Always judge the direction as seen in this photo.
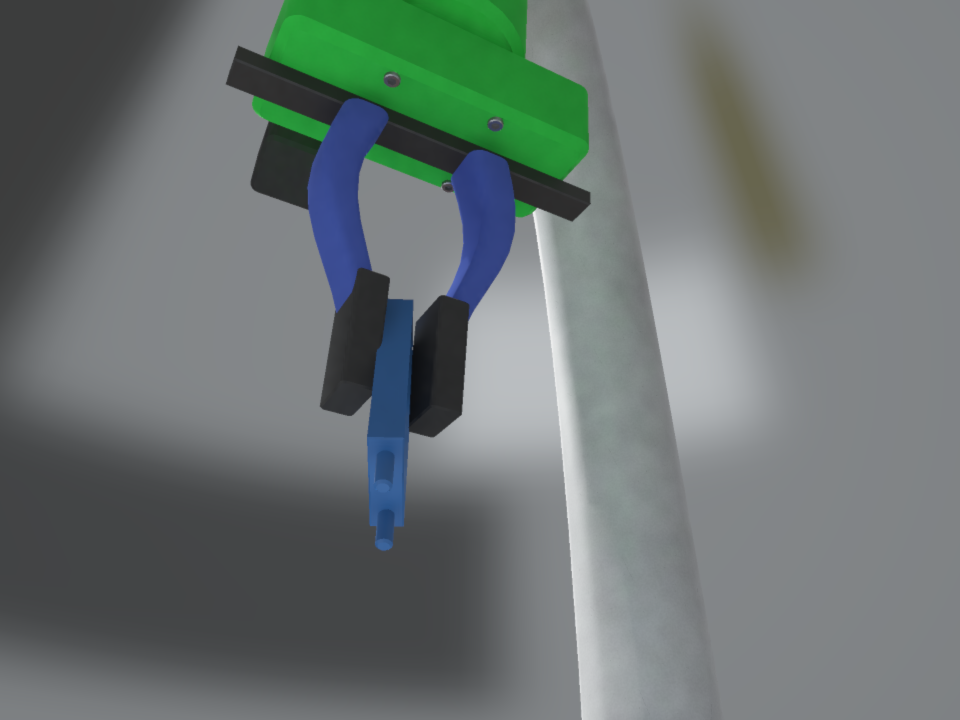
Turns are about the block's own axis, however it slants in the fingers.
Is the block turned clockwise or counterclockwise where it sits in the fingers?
Counterclockwise
